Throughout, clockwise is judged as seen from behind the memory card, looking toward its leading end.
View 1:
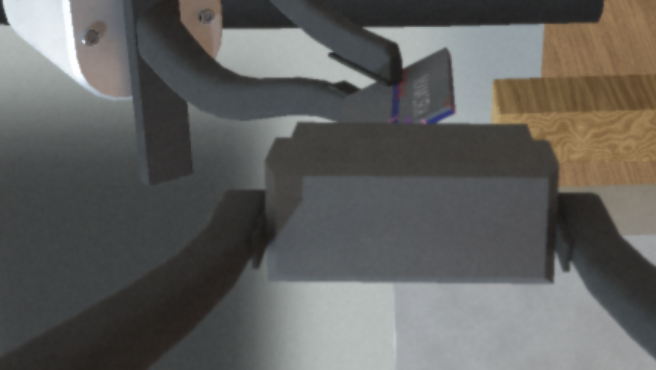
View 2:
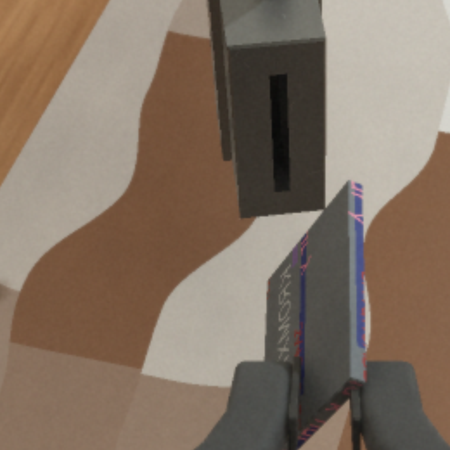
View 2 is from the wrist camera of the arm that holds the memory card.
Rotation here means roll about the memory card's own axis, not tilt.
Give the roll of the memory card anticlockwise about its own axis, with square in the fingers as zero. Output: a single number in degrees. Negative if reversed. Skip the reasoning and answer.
-28
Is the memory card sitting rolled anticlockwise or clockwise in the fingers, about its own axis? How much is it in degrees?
Clockwise, 28°
